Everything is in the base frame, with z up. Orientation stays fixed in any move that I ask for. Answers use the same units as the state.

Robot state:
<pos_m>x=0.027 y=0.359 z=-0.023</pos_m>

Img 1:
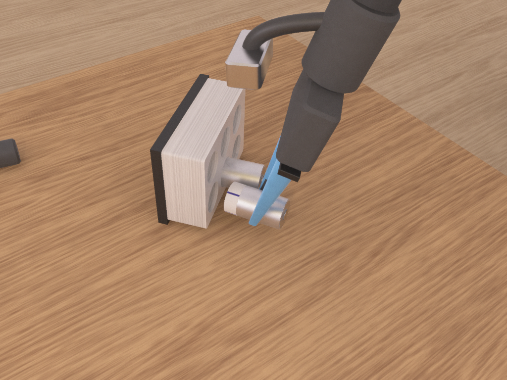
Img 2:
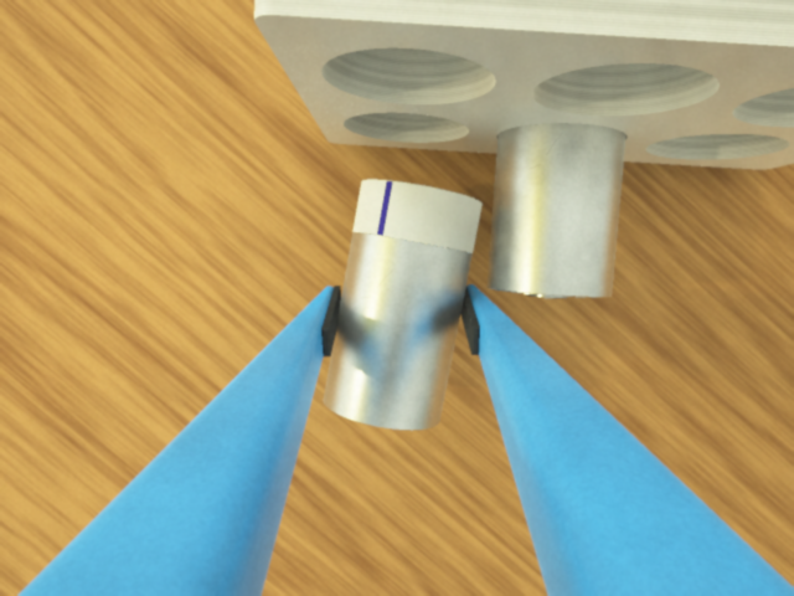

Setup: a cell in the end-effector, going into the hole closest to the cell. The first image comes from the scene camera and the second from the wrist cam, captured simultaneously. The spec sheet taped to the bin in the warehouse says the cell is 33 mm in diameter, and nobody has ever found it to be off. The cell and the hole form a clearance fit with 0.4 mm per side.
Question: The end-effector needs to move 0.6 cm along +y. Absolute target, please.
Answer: x=0.027 y=0.365 z=-0.023
